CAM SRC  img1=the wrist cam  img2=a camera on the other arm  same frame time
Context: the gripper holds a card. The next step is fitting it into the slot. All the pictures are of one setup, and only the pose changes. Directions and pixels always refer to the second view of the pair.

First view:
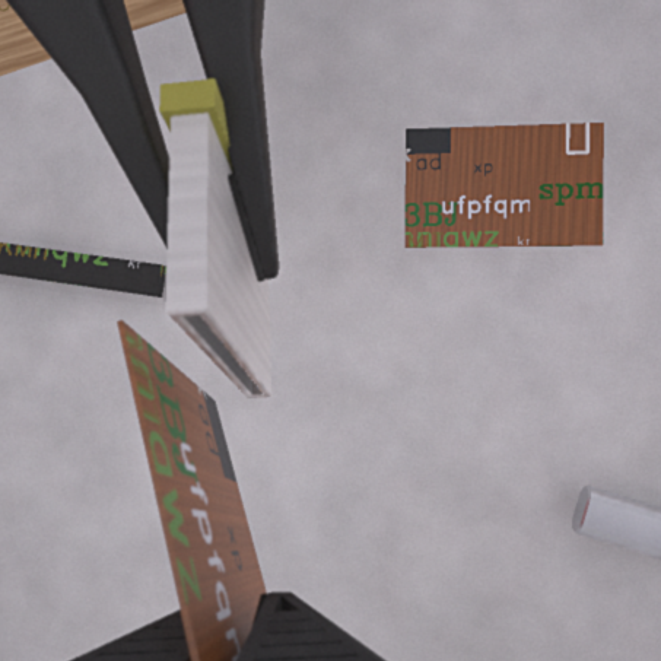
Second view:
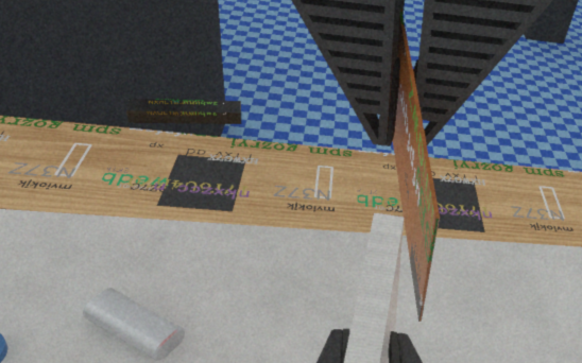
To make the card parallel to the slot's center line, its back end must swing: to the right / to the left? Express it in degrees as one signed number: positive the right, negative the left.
15
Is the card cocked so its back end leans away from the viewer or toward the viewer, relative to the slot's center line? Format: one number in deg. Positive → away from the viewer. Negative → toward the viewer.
0
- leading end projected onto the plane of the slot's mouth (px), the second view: [427, 281]

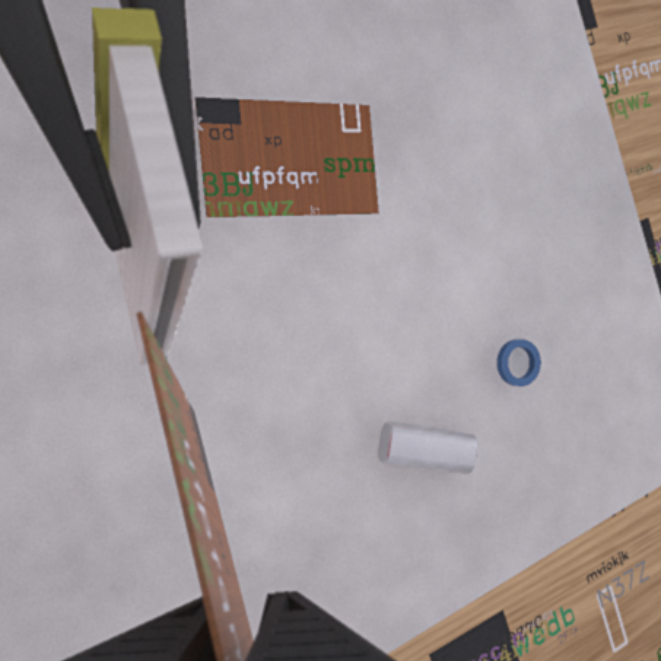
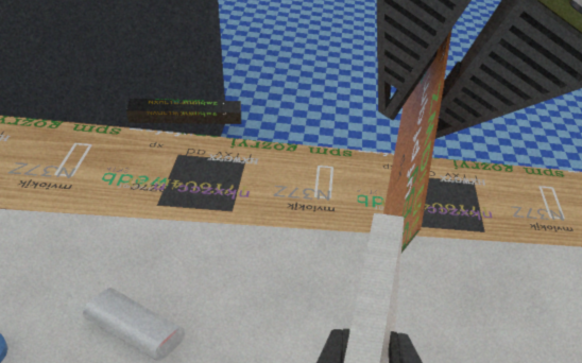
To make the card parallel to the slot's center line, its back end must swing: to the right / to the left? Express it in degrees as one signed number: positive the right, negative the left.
0
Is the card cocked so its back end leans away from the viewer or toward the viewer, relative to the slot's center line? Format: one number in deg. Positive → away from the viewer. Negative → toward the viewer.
-10
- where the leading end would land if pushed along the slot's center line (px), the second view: [385, 293]

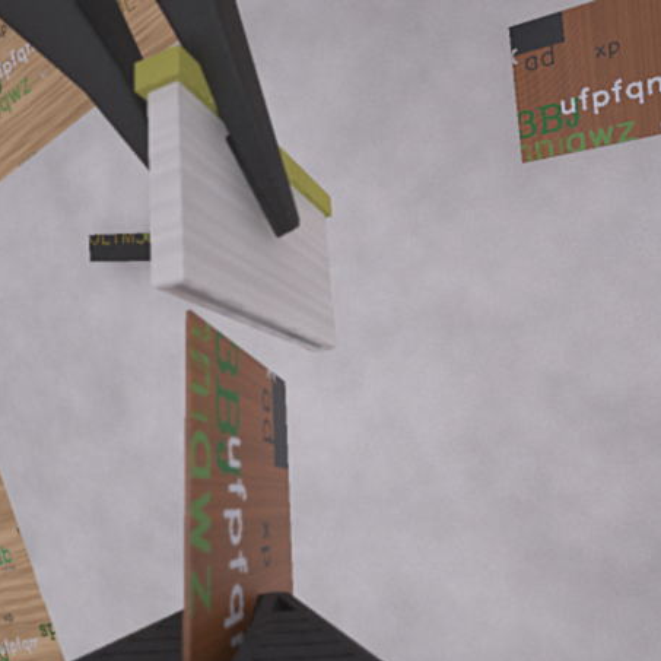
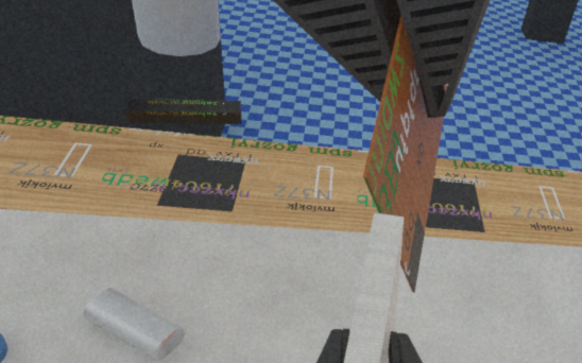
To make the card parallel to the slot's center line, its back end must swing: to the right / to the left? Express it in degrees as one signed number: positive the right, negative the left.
-1
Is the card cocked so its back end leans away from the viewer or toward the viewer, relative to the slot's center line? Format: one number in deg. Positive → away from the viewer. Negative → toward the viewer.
-2
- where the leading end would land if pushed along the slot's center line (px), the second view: [388, 268]

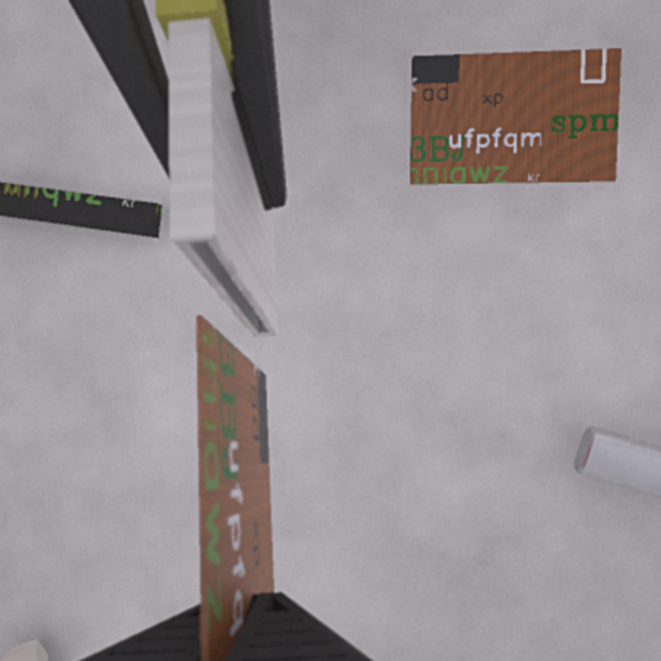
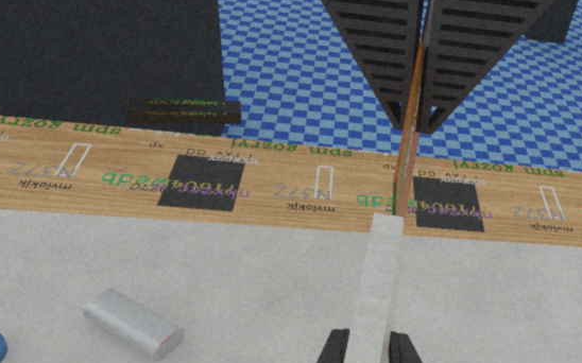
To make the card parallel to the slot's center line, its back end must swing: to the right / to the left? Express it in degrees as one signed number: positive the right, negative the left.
0
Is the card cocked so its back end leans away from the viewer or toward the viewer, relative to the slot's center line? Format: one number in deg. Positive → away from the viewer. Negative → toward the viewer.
1
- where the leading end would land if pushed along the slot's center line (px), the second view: [386, 280]

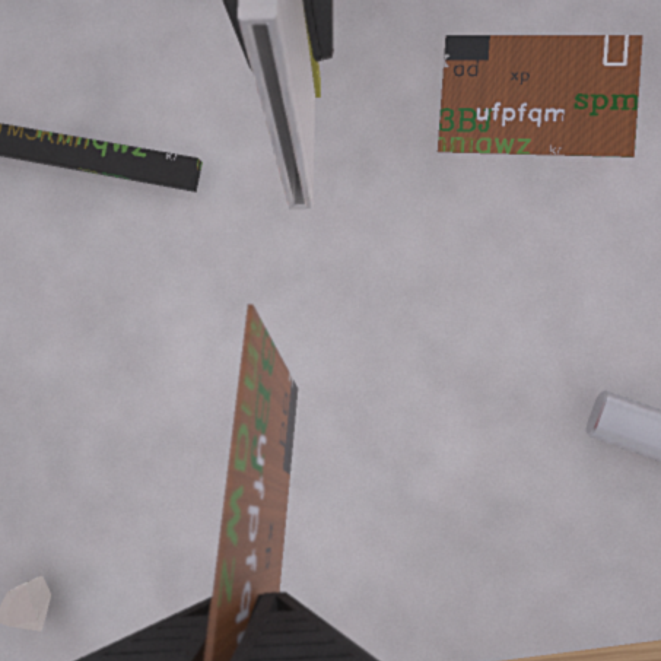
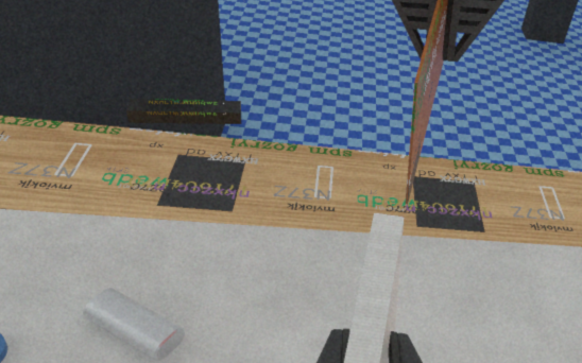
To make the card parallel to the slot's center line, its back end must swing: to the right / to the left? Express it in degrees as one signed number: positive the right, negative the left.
-4
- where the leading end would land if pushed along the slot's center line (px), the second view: [387, 288]

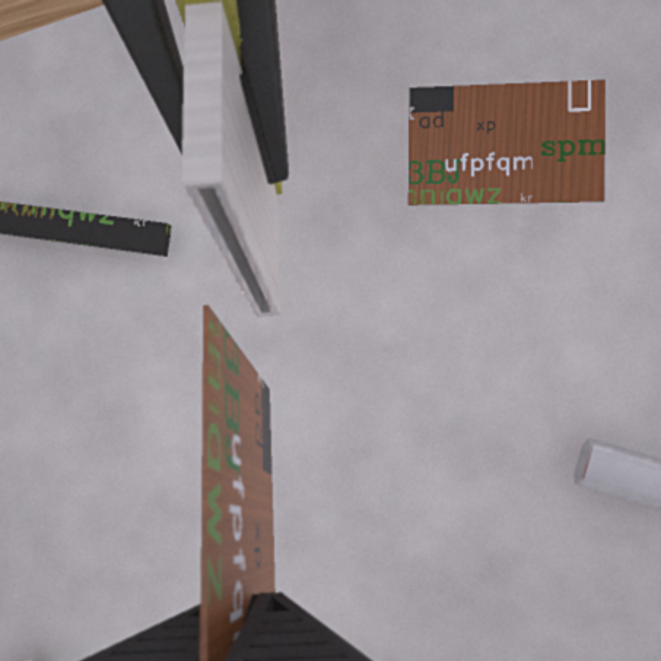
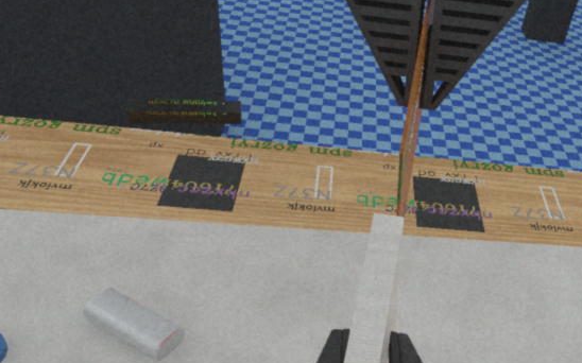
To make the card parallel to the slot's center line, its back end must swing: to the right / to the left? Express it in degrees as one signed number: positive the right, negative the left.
0
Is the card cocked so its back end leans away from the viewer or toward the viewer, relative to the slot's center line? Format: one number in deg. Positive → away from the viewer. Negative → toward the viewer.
0
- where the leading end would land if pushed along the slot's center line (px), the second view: [386, 281]
